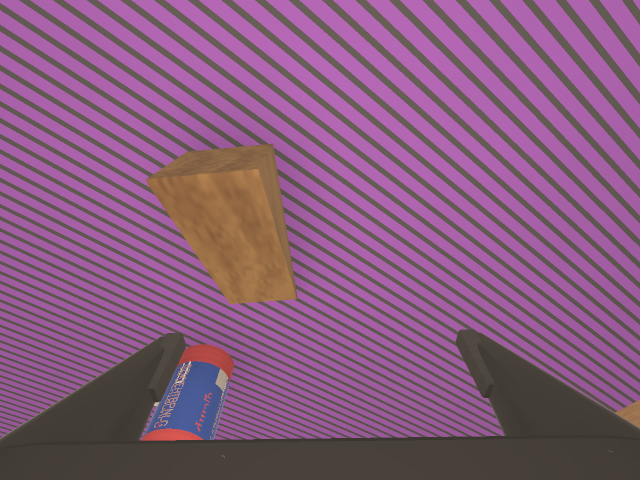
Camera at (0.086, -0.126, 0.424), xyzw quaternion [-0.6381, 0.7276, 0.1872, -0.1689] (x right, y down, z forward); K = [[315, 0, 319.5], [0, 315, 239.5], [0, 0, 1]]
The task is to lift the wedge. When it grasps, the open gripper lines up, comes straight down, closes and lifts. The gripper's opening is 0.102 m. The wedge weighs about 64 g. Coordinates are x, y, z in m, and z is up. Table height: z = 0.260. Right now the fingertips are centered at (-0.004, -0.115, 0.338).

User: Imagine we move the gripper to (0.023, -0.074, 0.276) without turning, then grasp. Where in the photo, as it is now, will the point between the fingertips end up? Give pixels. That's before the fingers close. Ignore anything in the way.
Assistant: (233, 217)

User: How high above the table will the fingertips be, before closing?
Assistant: 0.016 m

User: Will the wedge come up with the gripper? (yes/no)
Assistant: yes
